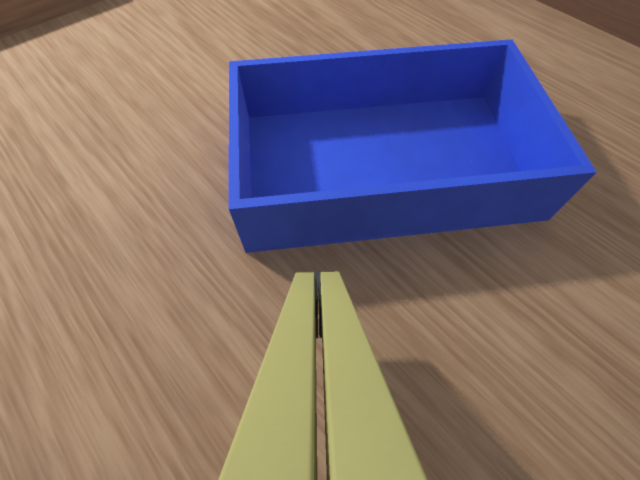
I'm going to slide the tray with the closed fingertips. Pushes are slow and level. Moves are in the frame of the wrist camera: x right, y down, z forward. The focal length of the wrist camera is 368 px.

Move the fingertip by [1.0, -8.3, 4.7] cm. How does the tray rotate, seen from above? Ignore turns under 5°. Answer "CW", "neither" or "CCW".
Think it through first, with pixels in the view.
The push goes from [317, 288] to [339, 102].
In the view, it goes mostly up.
The center of mass is at [385, 147]. Projected to the push's height, it's at [389, 128].
The push's line passes left of the center of mass.
Pushing up, left of the center of mass, turns it clockwise.
Answer: CW

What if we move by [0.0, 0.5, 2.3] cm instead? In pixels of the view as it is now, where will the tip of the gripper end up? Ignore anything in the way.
[318, 292]

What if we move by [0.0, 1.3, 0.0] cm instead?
[317, 325]
